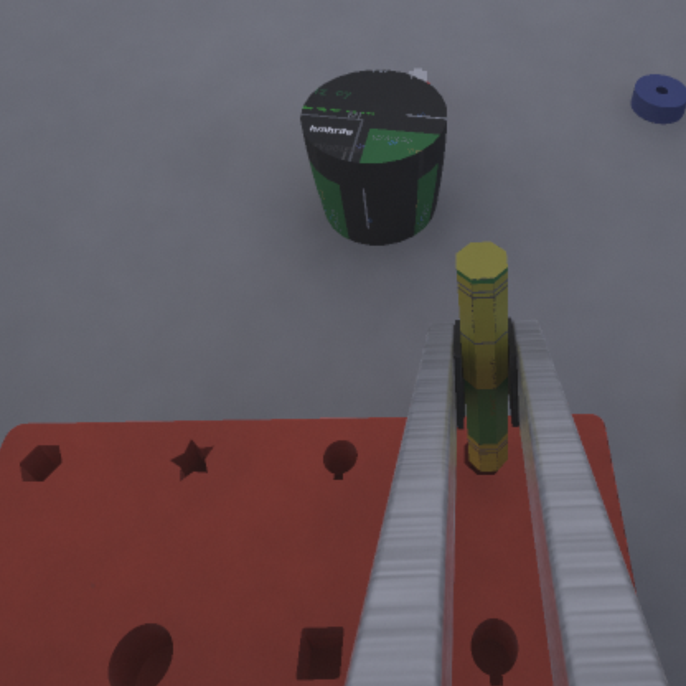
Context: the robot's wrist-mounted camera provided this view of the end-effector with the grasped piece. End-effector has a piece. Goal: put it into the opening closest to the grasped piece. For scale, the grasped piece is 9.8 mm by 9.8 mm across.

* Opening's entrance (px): (484, 453)
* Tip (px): (488, 452)
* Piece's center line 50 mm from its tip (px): (483, 326)
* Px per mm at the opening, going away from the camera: 3.8
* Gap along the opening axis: 8.7 mm
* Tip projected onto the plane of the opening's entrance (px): (486, 466)
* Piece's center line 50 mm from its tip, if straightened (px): (502, 346)

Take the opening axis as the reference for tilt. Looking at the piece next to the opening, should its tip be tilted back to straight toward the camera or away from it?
Its tip should be tilted back away from the camera.

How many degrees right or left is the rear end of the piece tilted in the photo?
5.1° left.

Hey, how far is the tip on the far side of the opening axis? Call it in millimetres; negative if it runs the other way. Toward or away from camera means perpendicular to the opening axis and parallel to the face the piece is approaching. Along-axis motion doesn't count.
-3.3

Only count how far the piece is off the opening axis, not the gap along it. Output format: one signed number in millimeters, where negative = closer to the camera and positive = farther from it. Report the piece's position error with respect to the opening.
-3.3

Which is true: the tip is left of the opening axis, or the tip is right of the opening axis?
Right

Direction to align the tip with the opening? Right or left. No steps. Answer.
Left
